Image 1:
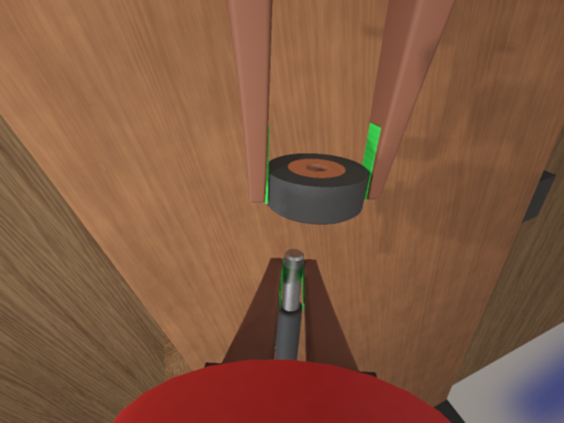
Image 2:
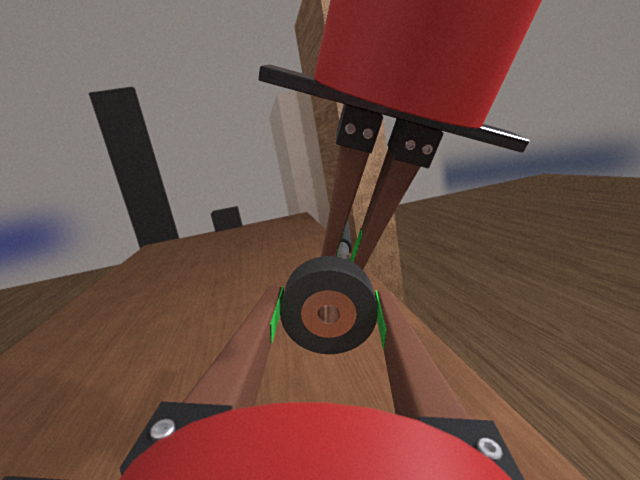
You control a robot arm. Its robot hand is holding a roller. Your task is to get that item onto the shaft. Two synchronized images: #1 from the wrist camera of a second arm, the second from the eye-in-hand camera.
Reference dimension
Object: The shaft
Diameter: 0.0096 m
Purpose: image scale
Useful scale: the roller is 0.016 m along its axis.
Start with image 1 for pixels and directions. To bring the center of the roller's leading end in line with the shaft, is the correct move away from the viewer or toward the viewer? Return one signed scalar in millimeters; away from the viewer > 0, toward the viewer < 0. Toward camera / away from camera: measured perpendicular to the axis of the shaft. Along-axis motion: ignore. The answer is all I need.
-1.8
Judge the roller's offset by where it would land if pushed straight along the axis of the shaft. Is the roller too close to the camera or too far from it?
Too far
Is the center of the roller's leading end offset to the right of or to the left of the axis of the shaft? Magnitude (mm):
6.6 mm right
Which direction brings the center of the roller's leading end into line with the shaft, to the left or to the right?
left
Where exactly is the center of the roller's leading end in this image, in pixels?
(313,201)
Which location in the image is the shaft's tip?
(294,253)
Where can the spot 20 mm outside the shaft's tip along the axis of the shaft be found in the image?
(297,216)
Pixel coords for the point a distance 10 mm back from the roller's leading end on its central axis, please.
(315,180)
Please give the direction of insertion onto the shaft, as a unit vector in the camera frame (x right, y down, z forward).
[-0.05, 0.89, 0.45]
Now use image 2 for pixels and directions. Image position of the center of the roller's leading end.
(328,296)
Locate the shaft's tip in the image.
(342,271)
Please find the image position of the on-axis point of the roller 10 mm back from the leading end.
(328,307)
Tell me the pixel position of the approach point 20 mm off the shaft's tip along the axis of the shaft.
(342,289)
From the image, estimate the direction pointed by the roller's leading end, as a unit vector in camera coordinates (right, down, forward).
[0.03, -0.35, 0.94]
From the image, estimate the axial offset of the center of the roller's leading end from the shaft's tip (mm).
27.5
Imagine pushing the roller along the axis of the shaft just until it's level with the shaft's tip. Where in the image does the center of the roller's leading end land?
(329,270)
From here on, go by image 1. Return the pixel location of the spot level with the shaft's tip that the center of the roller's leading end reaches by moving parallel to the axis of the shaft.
(308,252)
